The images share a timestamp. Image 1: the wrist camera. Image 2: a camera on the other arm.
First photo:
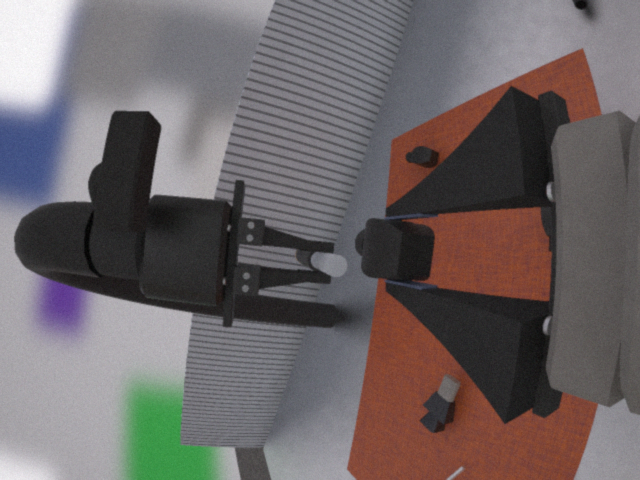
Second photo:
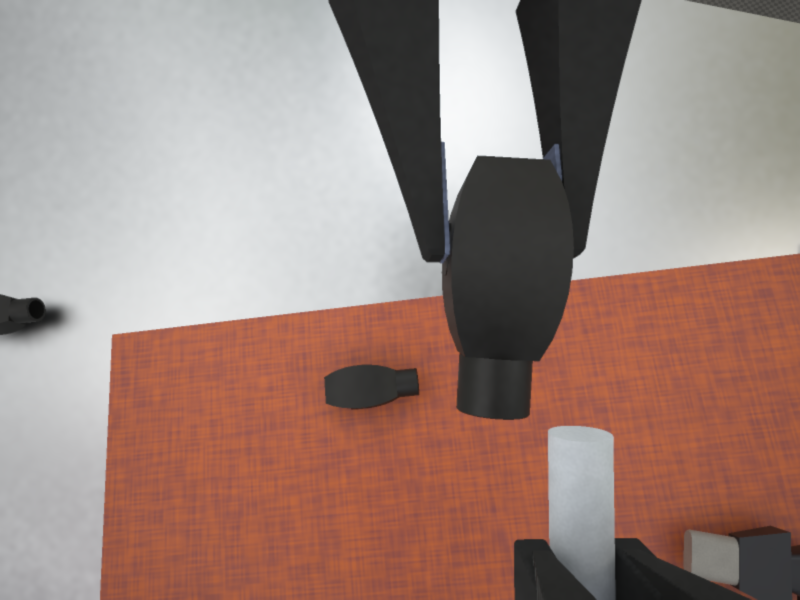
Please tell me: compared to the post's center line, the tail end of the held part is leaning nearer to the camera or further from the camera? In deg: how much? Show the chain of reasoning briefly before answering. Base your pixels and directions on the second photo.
If it were straight, the held part would be seen about 78° from end-on
It's seen about 79° from end-on
Its tail end leans 79 - 78 = 1° further from the camera, so its leading end points nearer to the camera
So: further, 1°
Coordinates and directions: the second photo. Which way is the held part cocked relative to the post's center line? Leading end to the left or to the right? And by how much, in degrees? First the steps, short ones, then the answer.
Leading end at [492, 411]
50 mm back along its center line: [503, 222]
If it were straight, that would be at [490, 222]
The difference has a component of 12.8 px to the right
At about 3.85 px/mm, that's 12.8 / 3.85 = 3.3 mm
Its tail end leans asin(3.3 / 50) = 4° that way, so its leading end points to the left
So: left, 4°
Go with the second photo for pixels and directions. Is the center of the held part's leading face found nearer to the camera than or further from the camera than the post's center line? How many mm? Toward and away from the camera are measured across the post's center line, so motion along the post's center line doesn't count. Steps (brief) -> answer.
The second photo: leading end at [492, 411], post at [579, 433]
The first photo: leading end at [369, 243], post at [336, 266]
Let g be the gap along the axis, d the offset away from the second photo's camera, and s the offset to the right in the second photo
s ≈ -20.4 mm
In the second photo it looks 3.9 mm out along the axis: 0.97 g + 0.25 d + 0.02 s = 3.9
In the first photo it looks 14.7 mm out along the axis: 0.24 g + 0.97 d - 0.02 s = 14.7
Solving: g = 0.7 mm, d = 14.6 mm
So: further, 14.6 mm
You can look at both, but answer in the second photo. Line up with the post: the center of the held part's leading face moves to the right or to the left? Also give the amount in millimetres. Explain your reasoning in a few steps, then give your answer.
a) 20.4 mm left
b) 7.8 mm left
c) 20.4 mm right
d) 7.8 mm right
Leading end at [492, 411], post at [579, 433]
Gap along the axis ≈ 0.8 mm
Pushed straight on, it lands at [492, 414]
Its miss has a component of 86.7 px to the left
Scale that way ≈ 4.26 px/mm
Offset = 86.7 / 4.26 = 20.4 mm
So: c
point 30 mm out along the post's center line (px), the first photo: [349, 270]
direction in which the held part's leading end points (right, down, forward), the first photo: [-0.18, -0.07, 0.98]
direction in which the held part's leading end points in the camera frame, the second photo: [-0.06, 1.00, -0.01]
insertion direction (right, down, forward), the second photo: [0.01, 1.00, -0.01]
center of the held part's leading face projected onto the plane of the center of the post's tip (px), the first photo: [368, 243]
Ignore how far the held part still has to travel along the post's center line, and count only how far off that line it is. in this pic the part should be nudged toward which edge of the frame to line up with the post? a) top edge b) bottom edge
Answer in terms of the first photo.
b
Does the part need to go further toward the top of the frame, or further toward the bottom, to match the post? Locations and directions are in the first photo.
Further toward the bottom
